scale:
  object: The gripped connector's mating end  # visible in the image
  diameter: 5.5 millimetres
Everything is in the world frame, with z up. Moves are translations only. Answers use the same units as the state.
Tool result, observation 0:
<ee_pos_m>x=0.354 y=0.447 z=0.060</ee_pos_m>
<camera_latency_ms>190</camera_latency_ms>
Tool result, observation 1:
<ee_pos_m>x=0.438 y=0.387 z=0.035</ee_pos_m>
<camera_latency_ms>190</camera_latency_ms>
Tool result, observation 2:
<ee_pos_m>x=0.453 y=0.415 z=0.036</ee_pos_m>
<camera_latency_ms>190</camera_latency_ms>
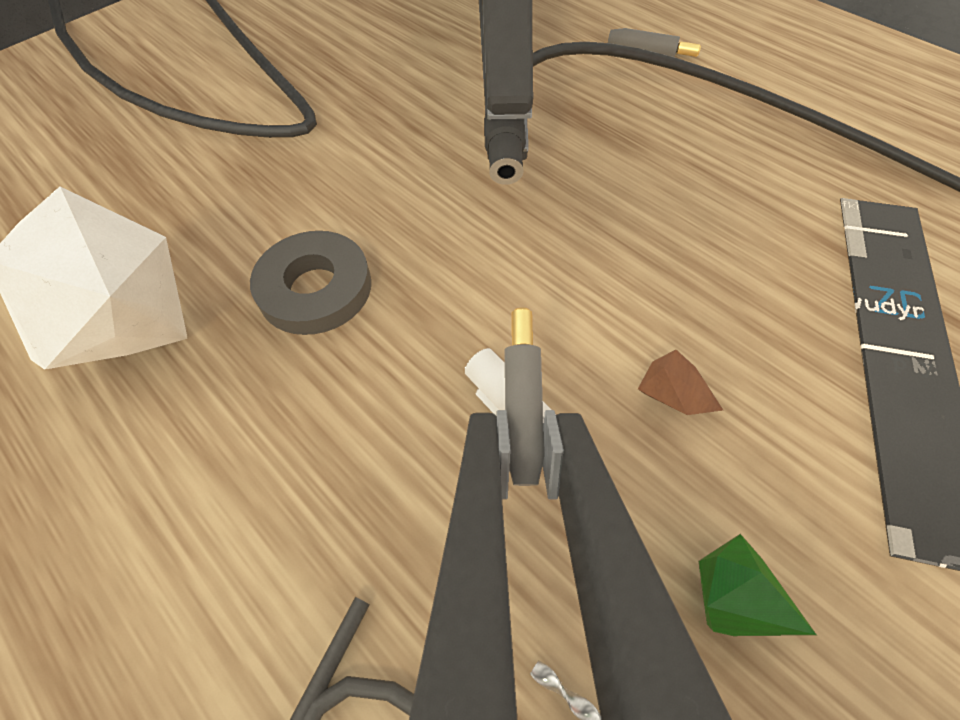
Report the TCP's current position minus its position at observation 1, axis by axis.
x=0.015 y=0.028 z=0.001
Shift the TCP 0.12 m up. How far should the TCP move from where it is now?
x=0.000 y=0.000 z=0.120
